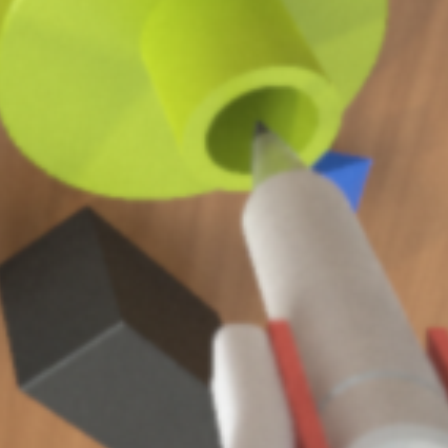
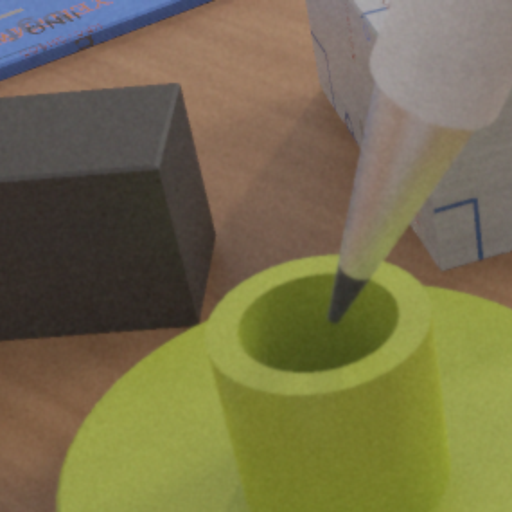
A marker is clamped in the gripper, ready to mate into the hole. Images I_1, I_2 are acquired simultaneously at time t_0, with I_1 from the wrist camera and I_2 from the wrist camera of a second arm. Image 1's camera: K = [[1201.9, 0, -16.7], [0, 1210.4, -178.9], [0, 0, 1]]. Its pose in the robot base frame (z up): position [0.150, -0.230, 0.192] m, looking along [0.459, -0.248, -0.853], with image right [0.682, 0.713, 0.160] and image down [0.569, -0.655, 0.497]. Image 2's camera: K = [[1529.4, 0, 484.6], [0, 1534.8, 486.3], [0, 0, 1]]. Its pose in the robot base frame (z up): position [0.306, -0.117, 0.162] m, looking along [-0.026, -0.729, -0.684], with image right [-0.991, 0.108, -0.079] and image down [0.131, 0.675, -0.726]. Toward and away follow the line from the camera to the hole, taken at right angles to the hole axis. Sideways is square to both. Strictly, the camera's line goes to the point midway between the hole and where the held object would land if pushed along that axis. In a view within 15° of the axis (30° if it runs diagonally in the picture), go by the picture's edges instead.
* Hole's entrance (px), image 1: x=262, y=130
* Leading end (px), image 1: x=259, y=125
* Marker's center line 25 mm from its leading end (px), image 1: x=282, y=182
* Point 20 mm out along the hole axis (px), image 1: x=303, y=214
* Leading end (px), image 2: x=333, y=319
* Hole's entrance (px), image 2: x=318, y=321
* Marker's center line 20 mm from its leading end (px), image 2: x=382, y=206
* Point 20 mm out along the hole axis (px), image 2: x=294, y=194
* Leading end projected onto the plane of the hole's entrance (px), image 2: x=333, y=322
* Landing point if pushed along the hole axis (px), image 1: x=258, y=123
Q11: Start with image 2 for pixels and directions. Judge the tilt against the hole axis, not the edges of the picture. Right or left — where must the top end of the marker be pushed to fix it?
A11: It must be pushed to the left.
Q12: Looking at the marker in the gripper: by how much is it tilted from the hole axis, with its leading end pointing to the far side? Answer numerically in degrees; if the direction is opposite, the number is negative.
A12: 9
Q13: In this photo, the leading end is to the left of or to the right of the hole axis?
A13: Right
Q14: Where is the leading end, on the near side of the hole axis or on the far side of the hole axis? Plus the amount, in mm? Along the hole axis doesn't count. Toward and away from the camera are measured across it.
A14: 0.9 mm to the near side
